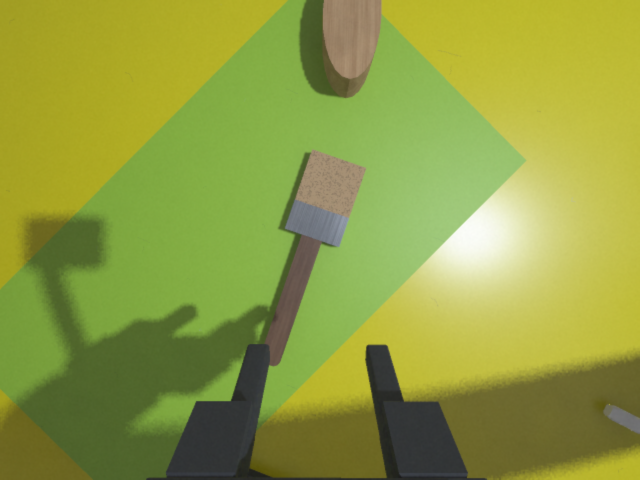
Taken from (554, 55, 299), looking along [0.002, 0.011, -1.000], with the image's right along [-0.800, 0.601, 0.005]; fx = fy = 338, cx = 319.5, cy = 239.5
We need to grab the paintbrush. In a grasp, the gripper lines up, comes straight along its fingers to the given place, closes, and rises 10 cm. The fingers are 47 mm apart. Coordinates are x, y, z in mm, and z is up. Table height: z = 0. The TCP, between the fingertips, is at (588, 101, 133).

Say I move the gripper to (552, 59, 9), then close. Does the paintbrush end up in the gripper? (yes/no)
yes

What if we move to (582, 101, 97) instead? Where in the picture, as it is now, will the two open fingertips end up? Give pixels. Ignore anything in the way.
(287, 325) and (365, 326)

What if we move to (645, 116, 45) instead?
(239, 373) and (301, 374)
